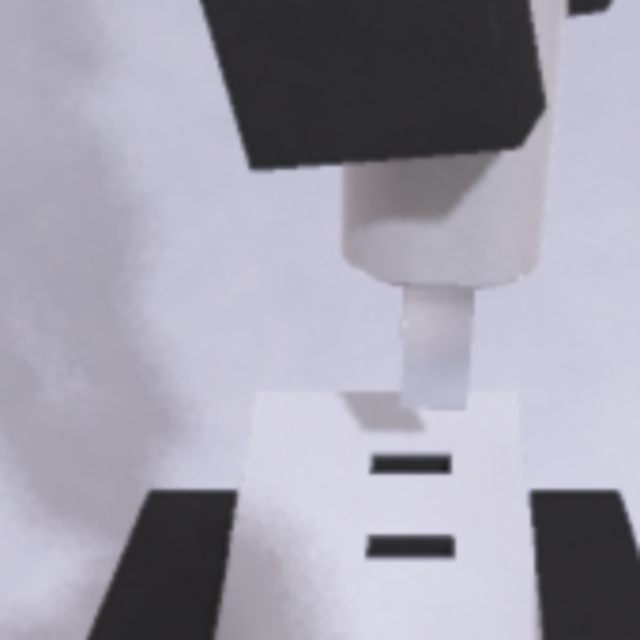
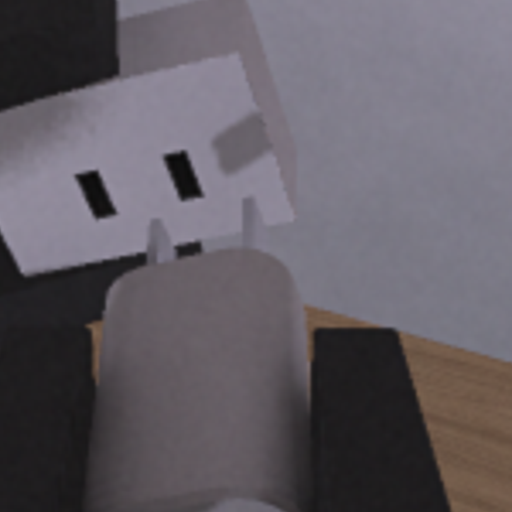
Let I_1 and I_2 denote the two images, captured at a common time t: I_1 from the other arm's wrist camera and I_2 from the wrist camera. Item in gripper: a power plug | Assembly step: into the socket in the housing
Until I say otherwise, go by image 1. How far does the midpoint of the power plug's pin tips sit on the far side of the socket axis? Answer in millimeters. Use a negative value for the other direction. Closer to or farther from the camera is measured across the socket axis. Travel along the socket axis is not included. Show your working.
Image 1: tip at [432, 371], socket at [410, 503]
Image 2: tip at [208, 223], socket at [139, 185]
Let g be the gap along the axis, d the offset away from image 1's camera, and s the offset to the right in image 1
s ≈ 2.1 mm
In image 1 it looks 13.1 mm out along the axis: 0.78 g + 0.63 d - 0.01 s = 13.1
In image 2 it looks 9.8 mm across the axis (right is positive): 0.9 d + 0.45 s = 9.8
Solving: g = 8.9 mm, d = 9.8 mm
Answer: 9.8

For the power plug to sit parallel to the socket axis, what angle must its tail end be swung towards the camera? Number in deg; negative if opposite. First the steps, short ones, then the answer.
Tip at [432, 371]
20 mm back along its center line: [442, 187]
If it were straight, that would be at [433, 190]
The difference has a component of 2.4 px farther from the camera
At about 4.9 px/mm, that's 2.4 / 4.9 = 0.5 mm
Its tail end leans asin(0.5 / 20) = 1° that way, so its tip points closer to the camera
Answer: 1

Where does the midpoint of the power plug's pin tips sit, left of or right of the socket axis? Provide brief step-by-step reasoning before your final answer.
Tip at [432, 371], socket at [410, 503]
Gap along the axis ≈ 8.8 mm
Pushed straight in, it lands at [431, 443]
Its miss has a component of 21.0 px right
Scale that way ≈ 10.0 px/mm
Offset = 21.0 / 10.0 = 2.1 mm
Answer: right

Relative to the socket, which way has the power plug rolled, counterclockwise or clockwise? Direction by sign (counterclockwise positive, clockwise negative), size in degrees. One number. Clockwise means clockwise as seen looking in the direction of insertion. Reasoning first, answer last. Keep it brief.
Across its tip, its midline runs from [400, 370] to [464, 372]
Matched to the socket, that would run from [400, 370] to [464, 372]
So it's rolled about 0°
Answer: 0

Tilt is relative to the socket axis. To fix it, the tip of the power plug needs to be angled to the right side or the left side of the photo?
It needs to be angled to the right side.

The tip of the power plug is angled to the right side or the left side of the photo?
It is angled to the left side.

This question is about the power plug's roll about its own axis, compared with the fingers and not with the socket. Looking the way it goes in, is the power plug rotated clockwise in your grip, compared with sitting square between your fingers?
No

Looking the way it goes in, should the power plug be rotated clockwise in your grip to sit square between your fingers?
Yes
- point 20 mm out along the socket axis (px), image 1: [410, 329]
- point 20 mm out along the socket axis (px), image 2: [123, 282]
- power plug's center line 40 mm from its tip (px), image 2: [201, 466]
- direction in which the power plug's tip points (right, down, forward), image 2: [0.00, -0.64, 0.77]
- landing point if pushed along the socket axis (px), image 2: [212, 182]
